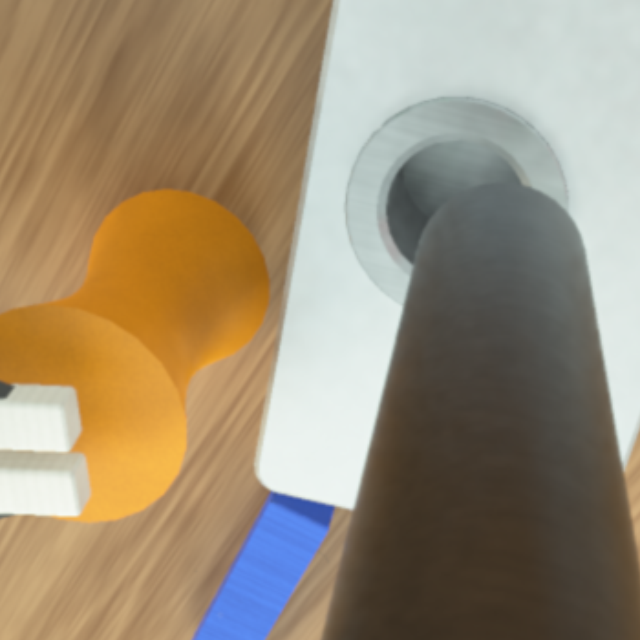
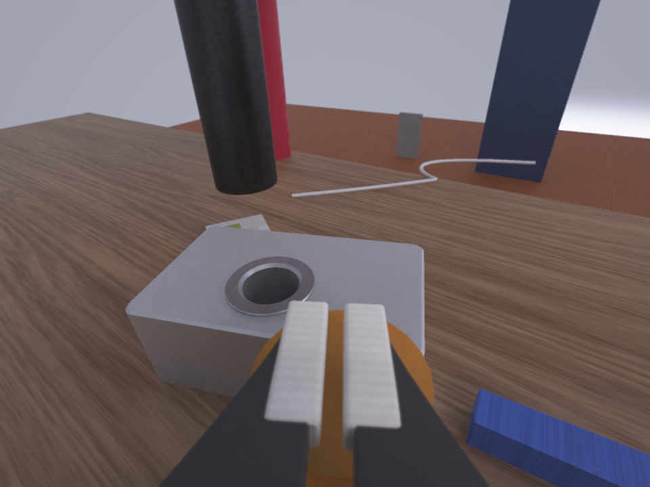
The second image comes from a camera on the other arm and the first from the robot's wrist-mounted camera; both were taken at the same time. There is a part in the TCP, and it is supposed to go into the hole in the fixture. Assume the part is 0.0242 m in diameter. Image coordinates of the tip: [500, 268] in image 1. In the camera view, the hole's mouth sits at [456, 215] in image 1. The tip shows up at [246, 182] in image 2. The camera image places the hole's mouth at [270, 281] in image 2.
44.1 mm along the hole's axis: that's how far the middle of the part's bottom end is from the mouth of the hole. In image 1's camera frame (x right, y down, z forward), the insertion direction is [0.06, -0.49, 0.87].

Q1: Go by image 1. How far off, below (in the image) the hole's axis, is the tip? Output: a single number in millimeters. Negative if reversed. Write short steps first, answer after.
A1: Tip at [500, 268], hole at [456, 215]
Gap along the axis ≈ 44.1 mm
Pushed straight in, it lands at [503, 189]
Its miss has a component of 27.0 px toward the top of the picture
Scale that way ≈ 5.64 px/mm
Offset = 27.0 / 5.64 = 4.8 mm
Answer: -4.8
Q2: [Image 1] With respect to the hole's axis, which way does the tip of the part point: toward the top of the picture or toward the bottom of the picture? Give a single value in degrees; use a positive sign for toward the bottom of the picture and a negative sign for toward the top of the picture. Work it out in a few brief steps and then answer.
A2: Tip at [500, 268]
50 mm back along its center line: [494, 427]
If it were straight, that would be at [494, 422]
The difference has a component of 5.2 px toward the bottom of the picture
At about 8.79 px/mm, that's 5.2 / 8.79 = 0.6 mm
Its rear end leans asin(0.6 / 50) = 1° that way, so its tip points toward the top of the picture
Answer: -1
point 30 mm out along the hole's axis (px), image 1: [447, 268]
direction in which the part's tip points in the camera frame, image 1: [0.06, -0.50, 0.87]
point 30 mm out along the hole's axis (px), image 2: [260, 223]
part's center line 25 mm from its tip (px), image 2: [235, 116]
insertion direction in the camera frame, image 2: [0.04, 0.84, 0.53]
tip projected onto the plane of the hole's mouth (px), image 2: [262, 270]
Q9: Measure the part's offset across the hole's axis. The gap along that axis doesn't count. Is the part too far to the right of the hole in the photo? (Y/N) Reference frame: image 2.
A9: N
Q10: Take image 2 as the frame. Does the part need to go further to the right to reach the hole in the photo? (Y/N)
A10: Y
